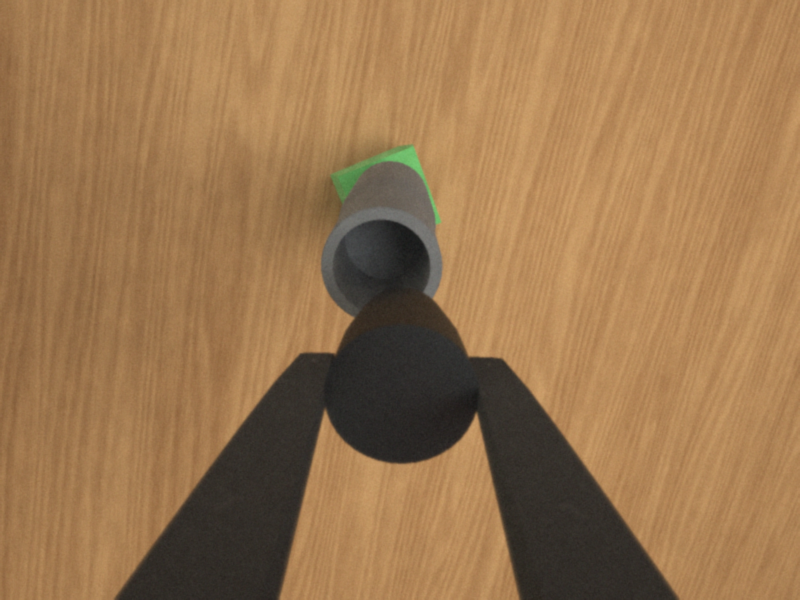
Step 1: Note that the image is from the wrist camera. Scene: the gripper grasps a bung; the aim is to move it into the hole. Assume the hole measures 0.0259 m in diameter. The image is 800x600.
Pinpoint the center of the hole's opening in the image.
(381, 268)

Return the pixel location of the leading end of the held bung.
(401, 330)

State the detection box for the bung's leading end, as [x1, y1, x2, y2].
[356, 287, 446, 371]

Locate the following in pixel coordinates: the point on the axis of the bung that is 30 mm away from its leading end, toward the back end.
(401, 389)

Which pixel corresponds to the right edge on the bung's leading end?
(446, 332)

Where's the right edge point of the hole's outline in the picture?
(430, 270)

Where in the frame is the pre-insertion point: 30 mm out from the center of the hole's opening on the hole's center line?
(376, 306)

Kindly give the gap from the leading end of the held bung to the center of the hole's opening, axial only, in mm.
21.3 mm

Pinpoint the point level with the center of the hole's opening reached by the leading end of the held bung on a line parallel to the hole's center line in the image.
(401, 300)

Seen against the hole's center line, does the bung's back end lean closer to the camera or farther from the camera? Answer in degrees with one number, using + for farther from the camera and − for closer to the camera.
-1

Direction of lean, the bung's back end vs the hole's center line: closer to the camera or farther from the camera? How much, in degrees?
Closer, 1°

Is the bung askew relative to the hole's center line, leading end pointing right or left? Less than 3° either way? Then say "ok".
ok

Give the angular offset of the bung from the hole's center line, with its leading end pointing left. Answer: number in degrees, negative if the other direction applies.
0

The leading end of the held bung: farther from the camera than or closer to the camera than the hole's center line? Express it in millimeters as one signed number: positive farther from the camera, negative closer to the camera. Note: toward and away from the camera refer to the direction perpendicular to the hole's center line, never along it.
8.7

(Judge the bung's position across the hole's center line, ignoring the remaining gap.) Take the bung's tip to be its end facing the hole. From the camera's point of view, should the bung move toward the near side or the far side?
Toward the near side.

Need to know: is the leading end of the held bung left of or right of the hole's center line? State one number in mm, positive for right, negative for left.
5.8

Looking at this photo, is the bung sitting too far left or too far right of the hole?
It's sitting too far right.
